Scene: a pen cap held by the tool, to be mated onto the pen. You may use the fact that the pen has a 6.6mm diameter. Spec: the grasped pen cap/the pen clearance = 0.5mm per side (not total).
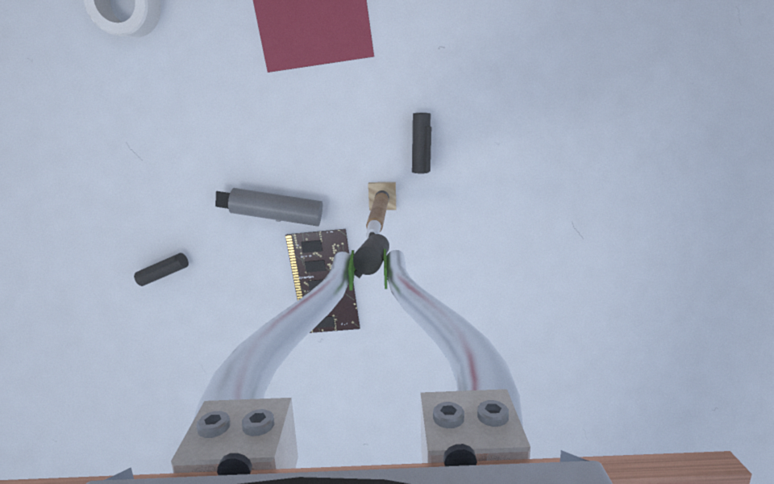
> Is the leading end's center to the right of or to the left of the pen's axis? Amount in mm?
Right, 3.5 mm
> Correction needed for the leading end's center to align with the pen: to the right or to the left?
Left
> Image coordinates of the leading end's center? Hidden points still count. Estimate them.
[377, 245]
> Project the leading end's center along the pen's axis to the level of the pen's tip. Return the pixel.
[378, 238]
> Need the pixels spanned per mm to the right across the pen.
2.2
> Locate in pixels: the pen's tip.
[370, 241]
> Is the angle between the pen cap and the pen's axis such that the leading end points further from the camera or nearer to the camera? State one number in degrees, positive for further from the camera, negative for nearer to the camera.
9
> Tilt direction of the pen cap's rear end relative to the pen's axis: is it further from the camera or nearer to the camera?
Nearer
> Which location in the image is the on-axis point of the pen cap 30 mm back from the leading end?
[369, 258]
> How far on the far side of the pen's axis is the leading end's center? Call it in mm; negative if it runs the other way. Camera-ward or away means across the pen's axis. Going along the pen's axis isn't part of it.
-2.2
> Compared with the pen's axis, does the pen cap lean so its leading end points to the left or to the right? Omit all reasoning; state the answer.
Right
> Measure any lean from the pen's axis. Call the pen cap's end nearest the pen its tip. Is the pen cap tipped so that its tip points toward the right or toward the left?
Its tip points toward the right.
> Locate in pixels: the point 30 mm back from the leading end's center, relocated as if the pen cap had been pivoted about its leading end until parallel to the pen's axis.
[371, 271]
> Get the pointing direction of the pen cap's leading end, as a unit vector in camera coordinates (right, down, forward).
[0.08, -0.15, 0.99]
